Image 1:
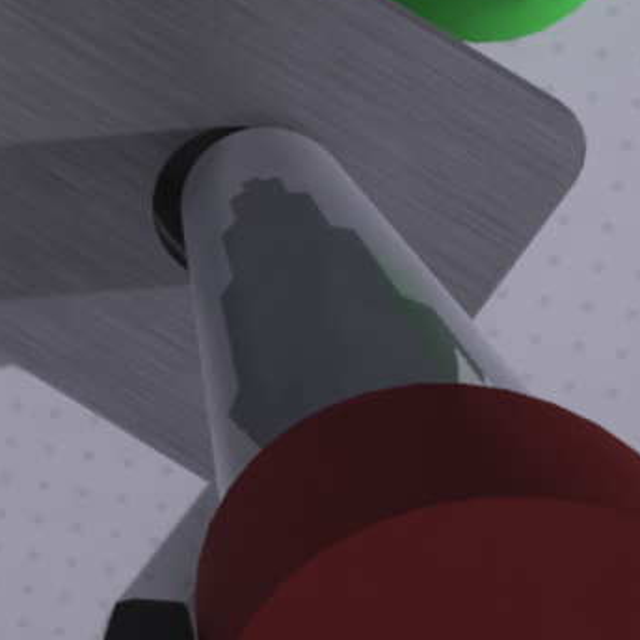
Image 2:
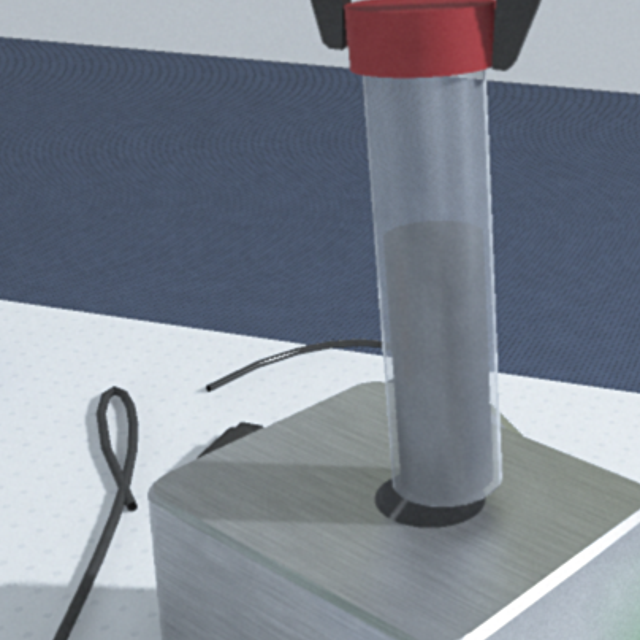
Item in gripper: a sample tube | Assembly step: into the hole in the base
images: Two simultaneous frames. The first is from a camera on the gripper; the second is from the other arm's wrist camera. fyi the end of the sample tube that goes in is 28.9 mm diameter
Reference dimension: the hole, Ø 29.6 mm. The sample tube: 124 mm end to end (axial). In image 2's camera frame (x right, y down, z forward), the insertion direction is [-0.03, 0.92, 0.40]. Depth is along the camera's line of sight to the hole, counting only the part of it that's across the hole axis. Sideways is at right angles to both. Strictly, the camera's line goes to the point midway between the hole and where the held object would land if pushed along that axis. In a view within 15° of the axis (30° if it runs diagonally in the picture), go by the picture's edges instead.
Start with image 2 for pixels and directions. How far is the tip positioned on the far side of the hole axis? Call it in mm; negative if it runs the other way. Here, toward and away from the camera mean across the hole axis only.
0.5
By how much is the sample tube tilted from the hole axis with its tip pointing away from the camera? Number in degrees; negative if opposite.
-3
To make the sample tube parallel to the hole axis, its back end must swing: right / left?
right
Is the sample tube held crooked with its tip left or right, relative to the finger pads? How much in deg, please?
7 degrees right
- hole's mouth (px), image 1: (235, 206)
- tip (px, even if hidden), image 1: (265, 207)
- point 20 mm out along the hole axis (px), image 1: (254, 244)
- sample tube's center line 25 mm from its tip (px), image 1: (284, 251)
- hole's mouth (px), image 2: (430, 497)
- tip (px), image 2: (447, 482)
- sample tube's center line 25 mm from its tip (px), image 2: (442, 396)
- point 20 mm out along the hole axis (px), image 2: (430, 431)
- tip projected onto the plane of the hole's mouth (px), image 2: (447, 496)
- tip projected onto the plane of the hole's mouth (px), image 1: (260, 200)
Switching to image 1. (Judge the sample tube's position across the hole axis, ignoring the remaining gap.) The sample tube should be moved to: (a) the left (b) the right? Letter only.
a
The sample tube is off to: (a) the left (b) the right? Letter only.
b
